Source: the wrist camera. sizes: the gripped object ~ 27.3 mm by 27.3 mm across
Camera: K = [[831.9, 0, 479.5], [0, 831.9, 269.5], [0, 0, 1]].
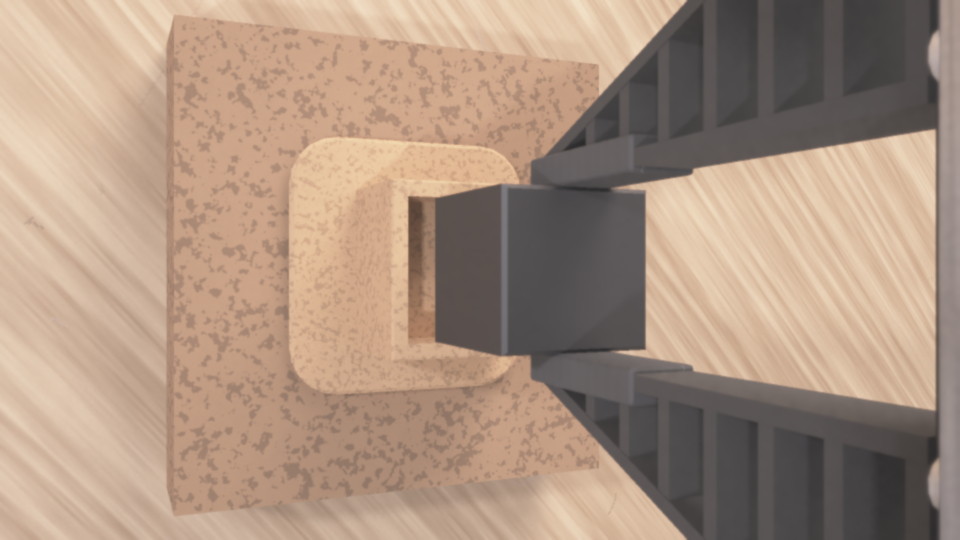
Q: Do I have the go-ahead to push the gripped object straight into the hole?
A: Yes. It's lined up and straight, so guide it straight in.
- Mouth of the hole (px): [475, 269]
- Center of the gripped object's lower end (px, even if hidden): [498, 269]
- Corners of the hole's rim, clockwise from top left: [408, 195], [539, 200], [539, 339], [408, 344]
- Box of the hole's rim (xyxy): [408, 195, 539, 344]
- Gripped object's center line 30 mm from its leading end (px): [577, 269]
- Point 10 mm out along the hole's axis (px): [496, 269]
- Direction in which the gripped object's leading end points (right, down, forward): [-0.41, 0.00, 0.91]
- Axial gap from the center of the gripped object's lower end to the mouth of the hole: 11.1 mm
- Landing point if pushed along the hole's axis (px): [475, 269]
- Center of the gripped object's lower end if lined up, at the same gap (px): [498, 269]
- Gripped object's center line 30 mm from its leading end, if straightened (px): [577, 269]
